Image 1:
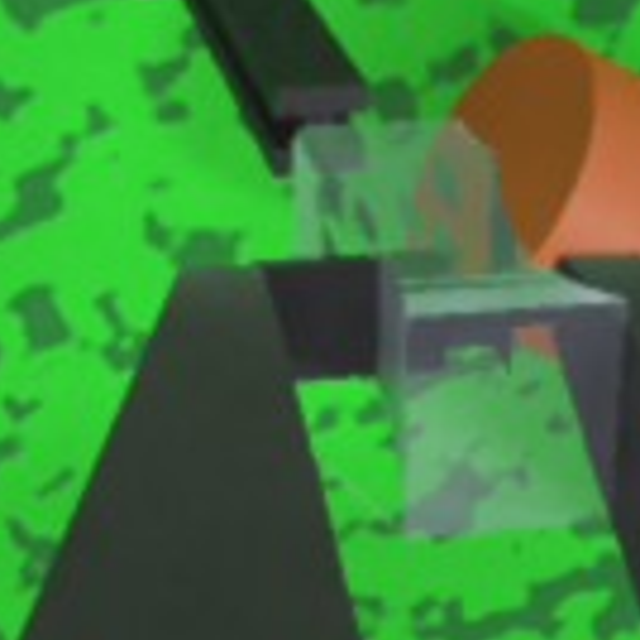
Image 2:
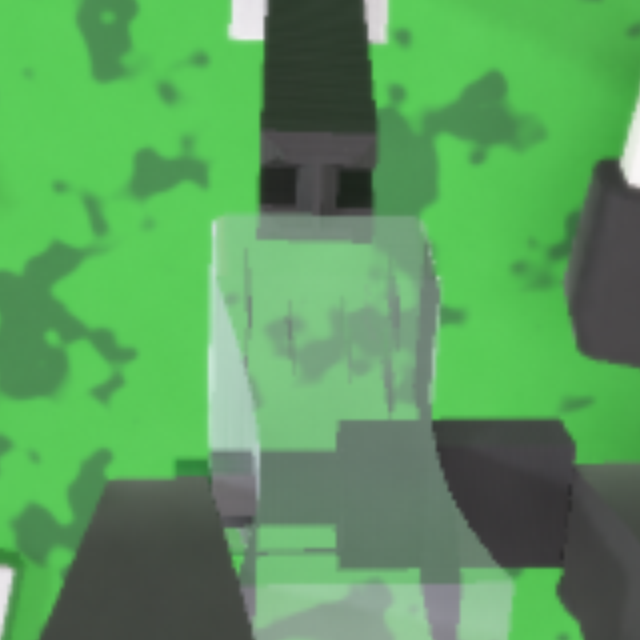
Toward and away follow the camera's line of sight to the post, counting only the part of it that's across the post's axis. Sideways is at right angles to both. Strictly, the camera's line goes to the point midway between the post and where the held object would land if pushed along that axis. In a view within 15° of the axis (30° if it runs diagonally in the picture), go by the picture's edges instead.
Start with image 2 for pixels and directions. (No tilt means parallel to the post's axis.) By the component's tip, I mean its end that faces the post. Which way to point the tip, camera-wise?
Away from the camera.

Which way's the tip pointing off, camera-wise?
Toward the camera.

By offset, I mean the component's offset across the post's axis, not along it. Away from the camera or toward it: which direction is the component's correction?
Toward the camera.

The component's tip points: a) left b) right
a

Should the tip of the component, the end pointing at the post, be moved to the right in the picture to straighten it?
Yes
